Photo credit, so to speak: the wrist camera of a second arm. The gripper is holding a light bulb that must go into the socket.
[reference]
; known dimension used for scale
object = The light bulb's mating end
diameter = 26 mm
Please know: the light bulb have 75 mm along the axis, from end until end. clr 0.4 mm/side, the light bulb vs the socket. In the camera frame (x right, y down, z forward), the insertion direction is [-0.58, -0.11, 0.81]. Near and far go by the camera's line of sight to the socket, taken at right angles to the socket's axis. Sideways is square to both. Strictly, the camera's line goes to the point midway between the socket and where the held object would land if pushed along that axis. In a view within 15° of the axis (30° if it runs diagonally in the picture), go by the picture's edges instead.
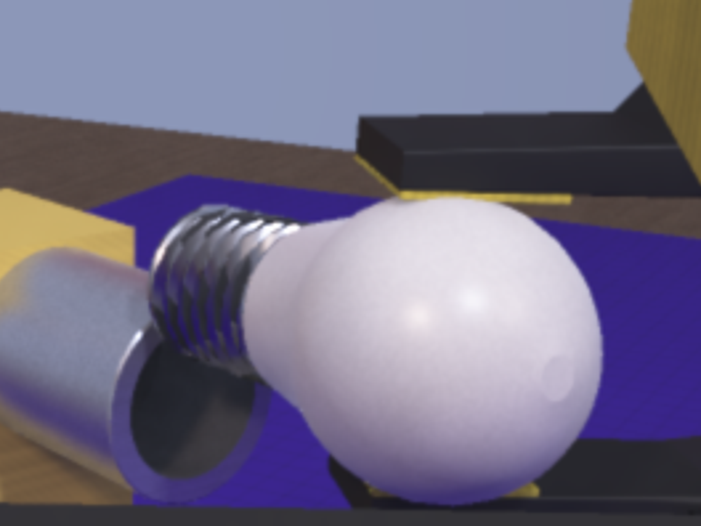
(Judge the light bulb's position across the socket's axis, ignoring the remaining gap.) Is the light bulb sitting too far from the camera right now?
No

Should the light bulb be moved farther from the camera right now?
Yes

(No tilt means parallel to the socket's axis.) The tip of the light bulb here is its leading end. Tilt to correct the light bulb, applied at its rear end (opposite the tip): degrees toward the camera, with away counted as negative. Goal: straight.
-4°

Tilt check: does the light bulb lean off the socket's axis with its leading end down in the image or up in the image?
Down
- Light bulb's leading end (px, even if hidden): [207, 281]
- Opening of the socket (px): [194, 400]
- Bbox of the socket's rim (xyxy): [130, 321, 255, 479]
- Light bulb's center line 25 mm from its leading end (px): [307, 309]
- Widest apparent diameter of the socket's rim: 163 px
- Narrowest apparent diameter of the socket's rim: 118 px
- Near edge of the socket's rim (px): [136, 380]
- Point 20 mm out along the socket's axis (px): [275, 434]
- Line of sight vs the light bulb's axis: 38°
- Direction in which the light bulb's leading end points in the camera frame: [-0.54, -0.06, 0.84]
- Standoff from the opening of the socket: 2.7 mm
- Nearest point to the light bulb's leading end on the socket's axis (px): [204, 404]
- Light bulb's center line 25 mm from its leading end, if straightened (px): [313, 317]
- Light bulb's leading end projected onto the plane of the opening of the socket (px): [197, 278]
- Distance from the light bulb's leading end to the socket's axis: 20.7 mm
